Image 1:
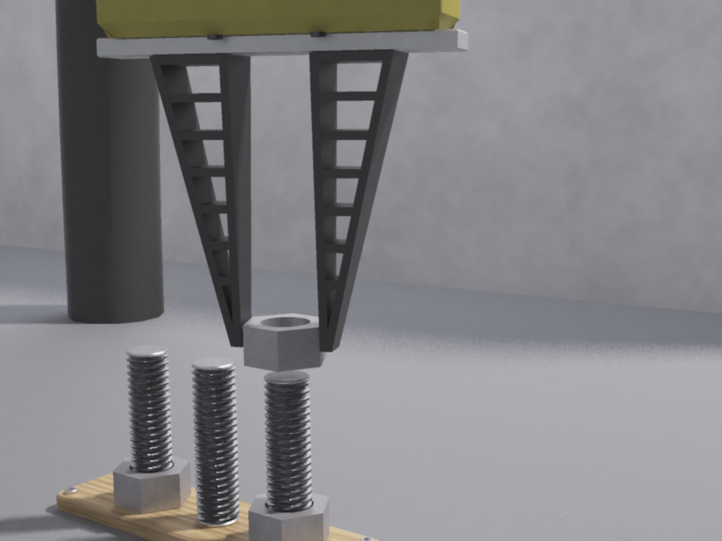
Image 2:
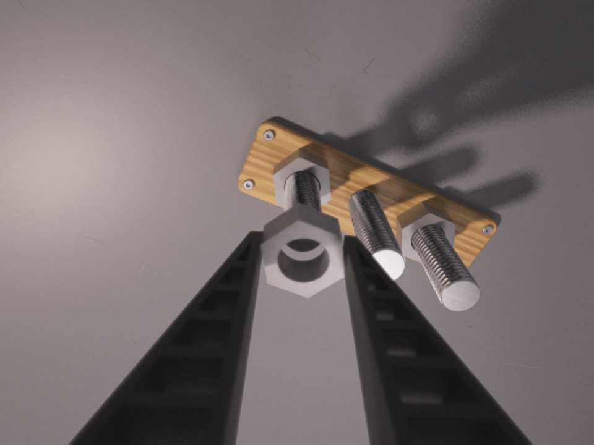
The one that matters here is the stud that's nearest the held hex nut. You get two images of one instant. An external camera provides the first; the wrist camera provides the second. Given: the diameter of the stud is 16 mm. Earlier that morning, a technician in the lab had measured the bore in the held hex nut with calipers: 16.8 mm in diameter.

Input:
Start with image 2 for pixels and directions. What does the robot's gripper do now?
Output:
It's lined up and straight, so slide it straight on.
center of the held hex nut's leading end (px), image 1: [286, 361]
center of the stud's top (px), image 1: [286, 375]
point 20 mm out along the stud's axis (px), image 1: [285, 317]
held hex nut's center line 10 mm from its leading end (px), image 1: [285, 332]
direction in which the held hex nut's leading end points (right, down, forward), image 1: [0.01, 0.99, 0.16]
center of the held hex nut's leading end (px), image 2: [303, 240]
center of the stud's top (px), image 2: [302, 234]
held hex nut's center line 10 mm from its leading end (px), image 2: [303, 255]
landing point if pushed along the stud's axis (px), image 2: [303, 233]
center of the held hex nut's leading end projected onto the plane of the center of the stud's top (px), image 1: [286, 375]
